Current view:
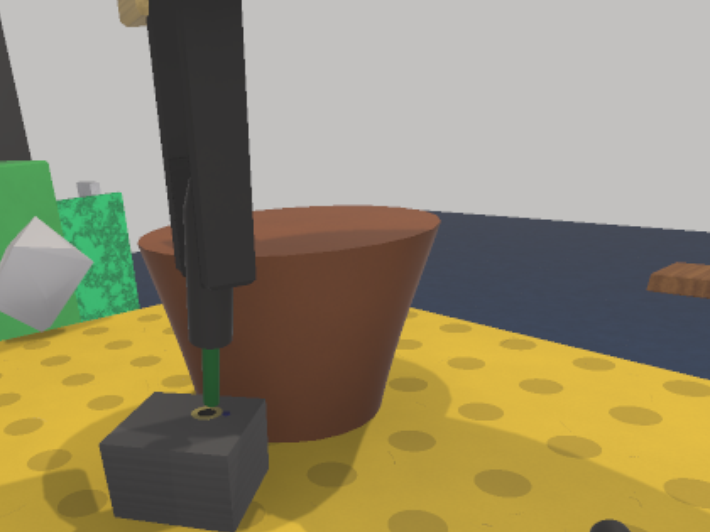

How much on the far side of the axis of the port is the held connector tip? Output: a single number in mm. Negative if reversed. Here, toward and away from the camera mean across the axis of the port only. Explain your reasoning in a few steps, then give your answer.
Tip at [211, 404], port at [206, 412]
Gap along the axis ≈ 2.5 mm
Pushed straight in, it lands at [212, 413]
Its miss has a component of 1.2 px to the near side
Scale that way ≈ 1.69 px/mm
Offset = 1.2 / 1.69 = 0.7 mm
So: -0.7

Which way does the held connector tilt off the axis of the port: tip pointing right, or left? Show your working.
Tip at [211, 404]
20 mm back along its center line: [210, 329]
If it were straight, that would be at [203, 323]
The difference has a component of 6.5 px right
At about 4.46 px/mm, that's 6.5 / 4.46 = 1.5 mm
Its tail end leans asin(1.5 / 20) = 4° that way, so its tip points left
So: left

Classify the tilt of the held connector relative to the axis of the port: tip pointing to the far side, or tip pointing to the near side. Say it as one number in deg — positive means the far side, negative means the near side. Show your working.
If it were straight, the held connector would be seen about 66° from end-on
It's seen about 55° from end-on
Its tail end leans 66 - 55 = 11° to the near side, so its tip points to the far side
So: 11
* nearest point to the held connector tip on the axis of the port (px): [205, 403]
